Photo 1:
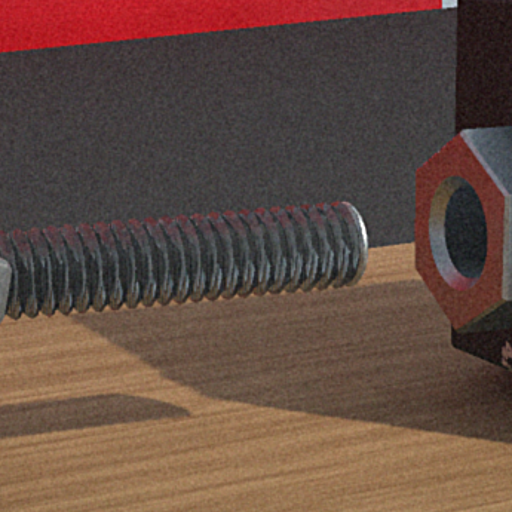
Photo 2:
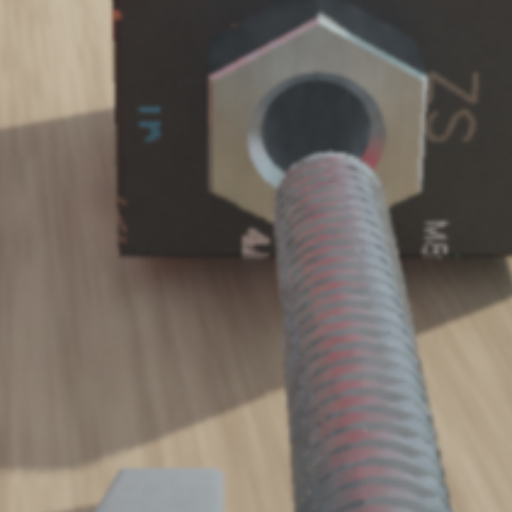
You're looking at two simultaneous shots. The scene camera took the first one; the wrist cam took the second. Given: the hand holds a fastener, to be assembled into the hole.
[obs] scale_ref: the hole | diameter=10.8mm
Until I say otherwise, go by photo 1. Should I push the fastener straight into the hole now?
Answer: Yes. It's lined up and straight, so guide it straight in.
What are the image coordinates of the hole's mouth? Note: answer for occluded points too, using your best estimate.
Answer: (457, 233)
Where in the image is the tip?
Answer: (349, 243)
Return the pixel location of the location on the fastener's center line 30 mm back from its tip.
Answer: (102, 266)
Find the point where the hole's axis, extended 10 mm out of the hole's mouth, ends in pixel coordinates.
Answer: (380, 240)
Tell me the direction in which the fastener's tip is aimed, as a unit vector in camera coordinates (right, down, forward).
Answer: [0.95, -0.09, 0.31]
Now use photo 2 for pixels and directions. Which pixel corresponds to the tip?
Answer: (328, 201)
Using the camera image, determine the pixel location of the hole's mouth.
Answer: (316, 136)
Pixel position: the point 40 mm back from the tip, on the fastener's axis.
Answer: (367, 474)
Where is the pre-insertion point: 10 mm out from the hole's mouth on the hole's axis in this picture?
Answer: (322, 181)
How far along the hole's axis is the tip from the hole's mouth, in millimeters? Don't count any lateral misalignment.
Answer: 14.1 mm
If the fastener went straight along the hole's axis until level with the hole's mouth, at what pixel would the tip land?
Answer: (319, 136)
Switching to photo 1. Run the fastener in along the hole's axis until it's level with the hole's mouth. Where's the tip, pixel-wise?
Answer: (458, 233)
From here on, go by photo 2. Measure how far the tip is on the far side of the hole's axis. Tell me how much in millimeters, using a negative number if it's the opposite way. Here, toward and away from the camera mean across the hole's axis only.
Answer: 0.1
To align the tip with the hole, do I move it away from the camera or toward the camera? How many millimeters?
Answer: toward, 0.1 mm
